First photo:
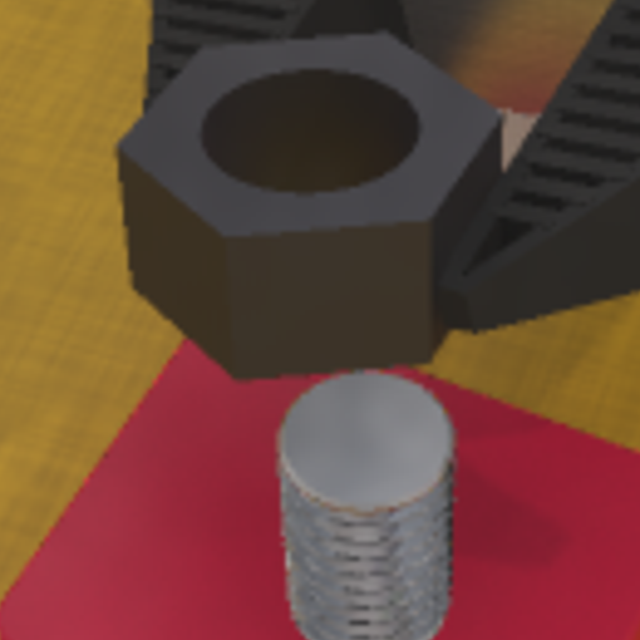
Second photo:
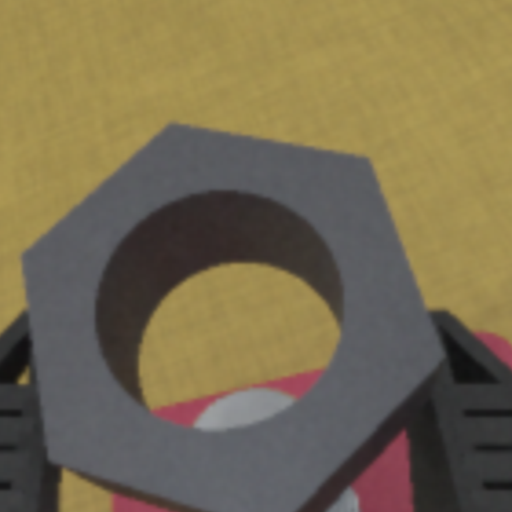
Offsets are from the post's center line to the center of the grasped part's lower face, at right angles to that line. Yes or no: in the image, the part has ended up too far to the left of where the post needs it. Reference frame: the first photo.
Yes
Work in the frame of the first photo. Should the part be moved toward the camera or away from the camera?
toward the camera
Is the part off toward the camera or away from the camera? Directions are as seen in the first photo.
away from the camera
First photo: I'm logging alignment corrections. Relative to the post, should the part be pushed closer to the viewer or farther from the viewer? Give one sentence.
It should be pushed closer to the viewer.
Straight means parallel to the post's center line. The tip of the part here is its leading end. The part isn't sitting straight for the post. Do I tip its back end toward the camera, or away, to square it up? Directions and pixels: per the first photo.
Toward
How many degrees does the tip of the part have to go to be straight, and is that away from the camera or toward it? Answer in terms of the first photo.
11°, away from the camera
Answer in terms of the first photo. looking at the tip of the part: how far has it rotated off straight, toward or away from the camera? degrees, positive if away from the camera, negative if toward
-11°
